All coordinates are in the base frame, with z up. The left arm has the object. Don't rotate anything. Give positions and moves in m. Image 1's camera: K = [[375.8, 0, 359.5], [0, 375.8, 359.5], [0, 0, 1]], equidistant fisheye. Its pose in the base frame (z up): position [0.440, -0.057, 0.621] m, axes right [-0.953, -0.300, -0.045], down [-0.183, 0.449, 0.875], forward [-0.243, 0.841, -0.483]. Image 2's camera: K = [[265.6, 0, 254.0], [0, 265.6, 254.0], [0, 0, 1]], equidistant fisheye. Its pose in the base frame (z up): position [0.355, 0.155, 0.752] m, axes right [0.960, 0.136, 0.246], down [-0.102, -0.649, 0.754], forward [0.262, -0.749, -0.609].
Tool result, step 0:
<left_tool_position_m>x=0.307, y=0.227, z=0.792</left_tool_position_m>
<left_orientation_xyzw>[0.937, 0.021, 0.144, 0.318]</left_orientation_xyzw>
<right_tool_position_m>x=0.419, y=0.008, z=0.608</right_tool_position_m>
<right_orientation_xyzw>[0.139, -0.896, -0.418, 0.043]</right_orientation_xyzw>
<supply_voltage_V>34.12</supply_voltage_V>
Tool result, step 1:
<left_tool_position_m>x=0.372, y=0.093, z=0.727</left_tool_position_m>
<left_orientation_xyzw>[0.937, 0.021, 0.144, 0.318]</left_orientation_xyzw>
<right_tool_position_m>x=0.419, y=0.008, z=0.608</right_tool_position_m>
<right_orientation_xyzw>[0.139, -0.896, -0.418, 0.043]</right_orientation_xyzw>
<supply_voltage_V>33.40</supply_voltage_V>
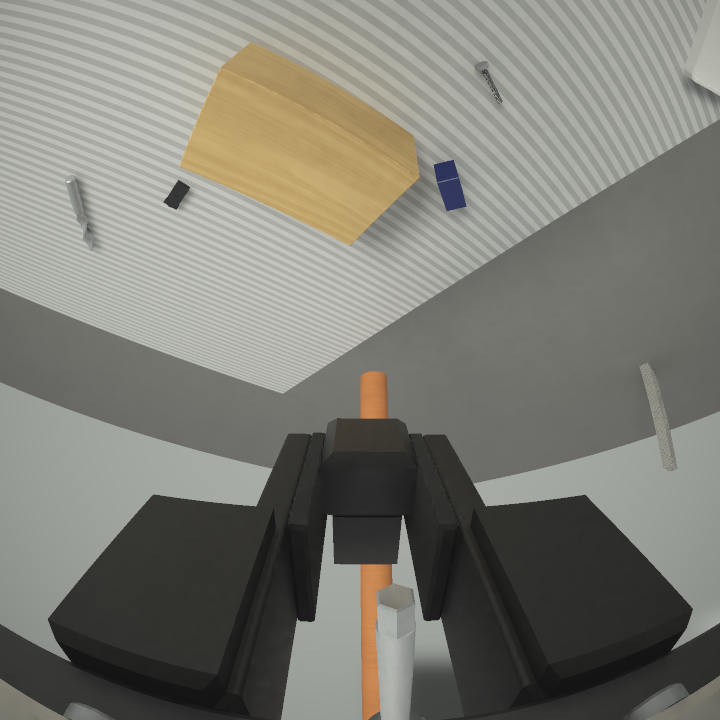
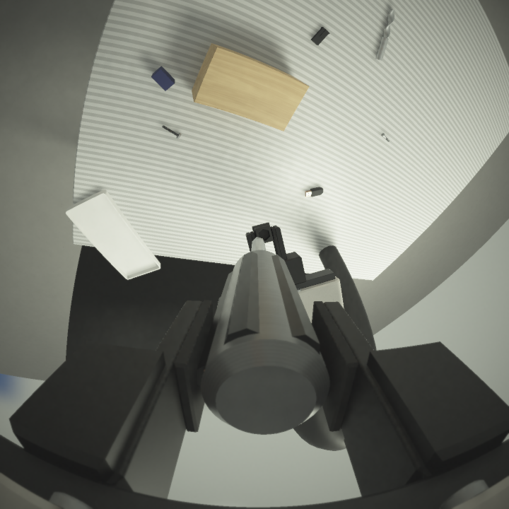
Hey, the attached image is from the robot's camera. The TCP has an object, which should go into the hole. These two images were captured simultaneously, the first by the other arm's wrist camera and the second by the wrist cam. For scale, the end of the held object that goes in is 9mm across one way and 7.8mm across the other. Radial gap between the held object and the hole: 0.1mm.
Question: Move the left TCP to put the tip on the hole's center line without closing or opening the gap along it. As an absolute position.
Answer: x=0.378, y=0.097, z=0.725

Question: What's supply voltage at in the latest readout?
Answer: 33.40 V

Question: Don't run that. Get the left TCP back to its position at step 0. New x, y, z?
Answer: x=0.307, y=0.227, z=0.792
